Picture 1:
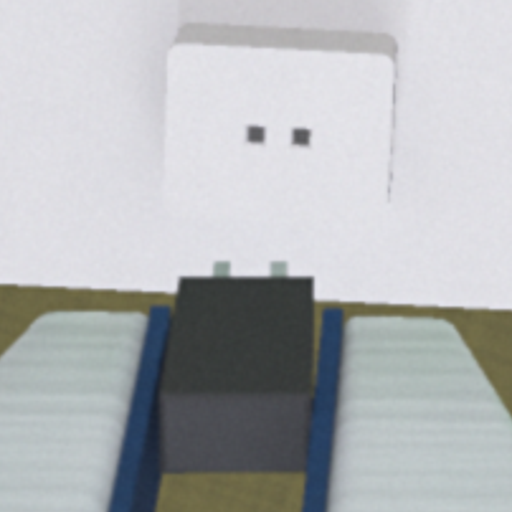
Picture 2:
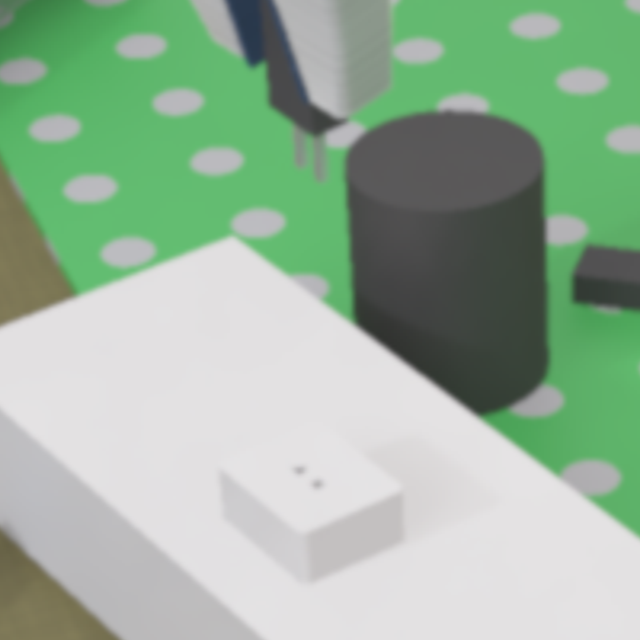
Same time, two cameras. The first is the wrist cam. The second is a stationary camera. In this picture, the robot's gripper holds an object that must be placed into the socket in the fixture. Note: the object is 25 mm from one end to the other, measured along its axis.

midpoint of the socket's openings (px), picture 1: [278, 136]
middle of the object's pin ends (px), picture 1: [250, 268]
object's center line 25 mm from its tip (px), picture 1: [235, 433]
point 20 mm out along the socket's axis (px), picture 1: [256, 213]
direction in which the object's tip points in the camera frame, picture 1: [-0.06, -0.26, 0.96]
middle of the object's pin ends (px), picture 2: [311, 172]
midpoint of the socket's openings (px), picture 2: [309, 475]
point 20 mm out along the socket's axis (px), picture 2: [298, 323]
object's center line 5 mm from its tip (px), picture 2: [309, 132]
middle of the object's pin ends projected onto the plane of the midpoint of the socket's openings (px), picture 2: [331, 473]
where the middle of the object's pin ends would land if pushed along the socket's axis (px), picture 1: [293, 109]

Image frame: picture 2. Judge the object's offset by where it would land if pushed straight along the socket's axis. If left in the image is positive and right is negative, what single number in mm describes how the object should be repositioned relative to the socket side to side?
+2.5 mm

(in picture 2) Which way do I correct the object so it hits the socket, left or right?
left

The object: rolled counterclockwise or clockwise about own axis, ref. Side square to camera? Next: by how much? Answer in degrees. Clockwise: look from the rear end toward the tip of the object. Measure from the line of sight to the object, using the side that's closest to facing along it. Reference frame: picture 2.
Unclear from this view: somewhere between 19° counterclockwise and 51° counterclockwise. A closer look or another angle would help.

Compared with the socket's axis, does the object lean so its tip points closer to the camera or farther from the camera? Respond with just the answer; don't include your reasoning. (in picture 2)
farther

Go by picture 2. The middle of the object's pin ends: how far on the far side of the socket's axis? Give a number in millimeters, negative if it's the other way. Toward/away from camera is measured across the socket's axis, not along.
0.2

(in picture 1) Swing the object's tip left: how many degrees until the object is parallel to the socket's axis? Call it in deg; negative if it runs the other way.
-3

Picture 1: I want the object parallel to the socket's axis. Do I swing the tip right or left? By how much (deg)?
right, 3°
